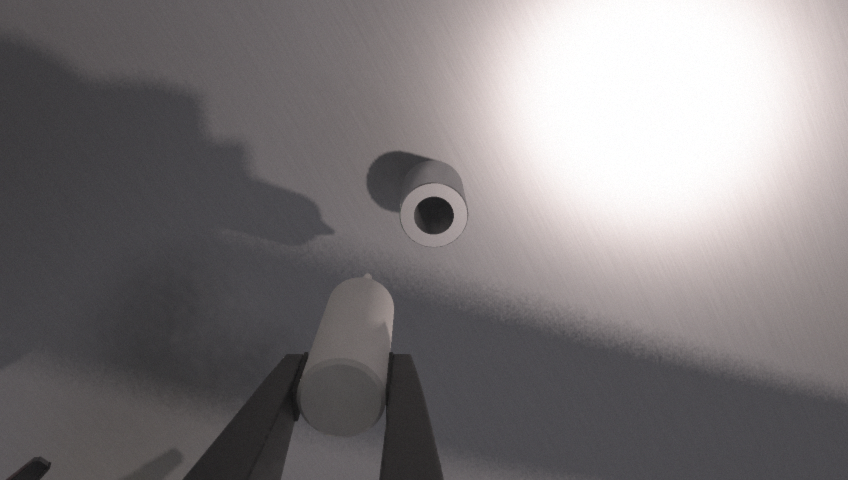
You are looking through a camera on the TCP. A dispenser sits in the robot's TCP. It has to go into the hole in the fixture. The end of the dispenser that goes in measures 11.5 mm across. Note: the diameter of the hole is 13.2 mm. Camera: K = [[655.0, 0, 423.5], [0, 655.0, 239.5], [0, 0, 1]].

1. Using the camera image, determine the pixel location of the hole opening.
(433, 215)
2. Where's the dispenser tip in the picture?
(367, 276)
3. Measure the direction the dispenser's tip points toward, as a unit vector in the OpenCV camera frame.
[-0.01, -0.28, 0.96]
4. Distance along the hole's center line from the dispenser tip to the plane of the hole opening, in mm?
5.6 mm
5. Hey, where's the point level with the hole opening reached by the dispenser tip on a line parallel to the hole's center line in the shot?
(369, 269)
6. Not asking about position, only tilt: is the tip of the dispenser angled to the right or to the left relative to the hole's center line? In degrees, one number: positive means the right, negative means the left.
0
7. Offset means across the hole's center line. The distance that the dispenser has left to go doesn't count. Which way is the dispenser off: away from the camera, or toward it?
away
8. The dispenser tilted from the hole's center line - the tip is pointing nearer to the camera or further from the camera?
further
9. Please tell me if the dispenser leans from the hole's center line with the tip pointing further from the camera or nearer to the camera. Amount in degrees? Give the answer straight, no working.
further, 4°
